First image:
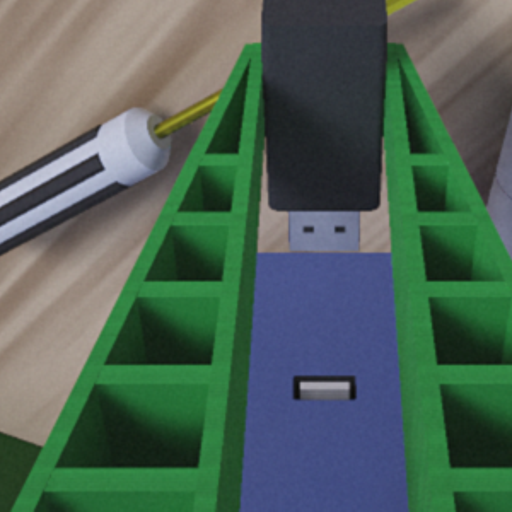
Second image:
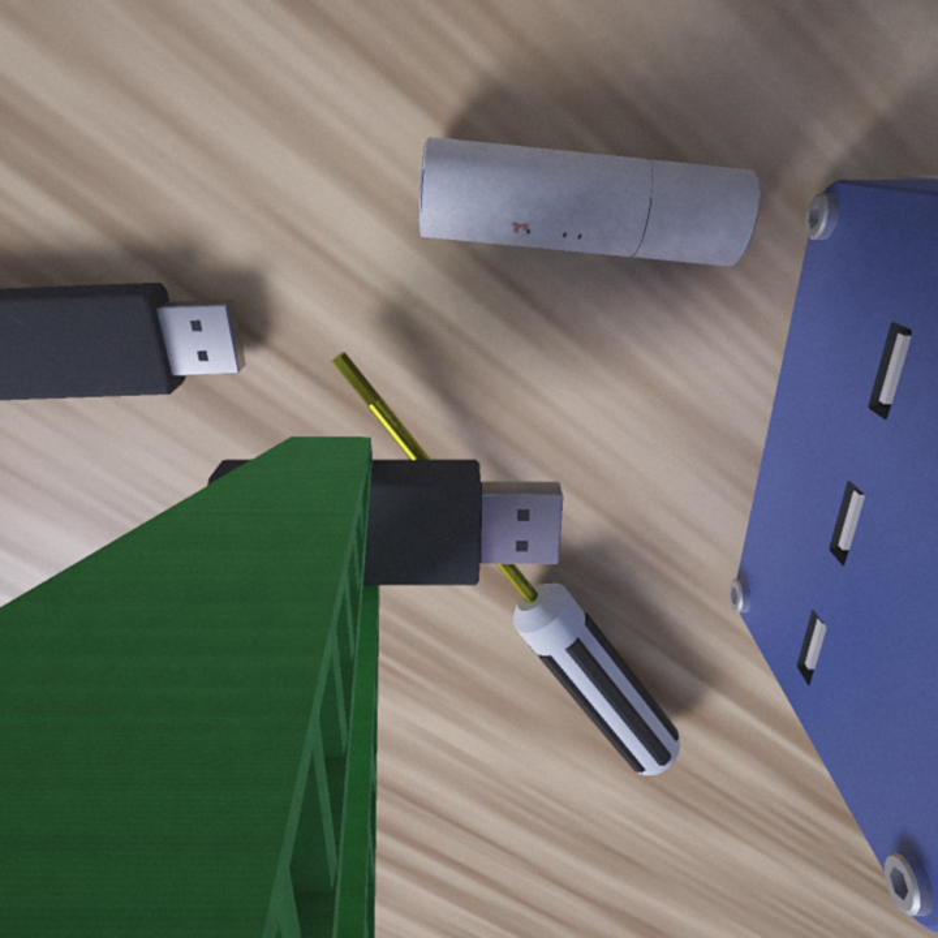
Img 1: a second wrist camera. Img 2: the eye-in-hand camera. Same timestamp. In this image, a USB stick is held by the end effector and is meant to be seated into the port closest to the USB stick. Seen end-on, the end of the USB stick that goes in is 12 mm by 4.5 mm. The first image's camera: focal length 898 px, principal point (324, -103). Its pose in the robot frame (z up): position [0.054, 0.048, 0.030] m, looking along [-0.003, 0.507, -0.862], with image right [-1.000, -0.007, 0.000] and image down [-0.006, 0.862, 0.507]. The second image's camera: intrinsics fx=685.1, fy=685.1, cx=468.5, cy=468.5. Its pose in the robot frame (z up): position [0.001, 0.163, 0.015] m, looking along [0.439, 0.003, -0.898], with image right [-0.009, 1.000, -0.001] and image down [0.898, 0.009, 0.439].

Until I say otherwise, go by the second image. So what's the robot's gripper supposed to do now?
It's lined up and straight, so push it straight in.
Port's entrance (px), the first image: (324, 387)
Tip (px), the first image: (324, 241)
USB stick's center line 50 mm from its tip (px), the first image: (324, 9)
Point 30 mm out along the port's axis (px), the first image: (324, 289)
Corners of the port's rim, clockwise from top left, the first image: (293, 375), (355, 375), (356, 400), (292, 400)
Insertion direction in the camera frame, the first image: [0.00, 0.86, 0.51]
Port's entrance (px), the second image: (845, 523)
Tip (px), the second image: (559, 523)
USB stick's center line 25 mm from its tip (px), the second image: (393, 522)
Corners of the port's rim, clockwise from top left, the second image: (847, 479), (865, 494), (844, 567), (828, 549)
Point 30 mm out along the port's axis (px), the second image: (646, 523)
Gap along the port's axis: 43.1 mm
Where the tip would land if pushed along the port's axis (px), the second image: (845, 523)
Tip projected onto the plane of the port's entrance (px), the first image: (324, 387)
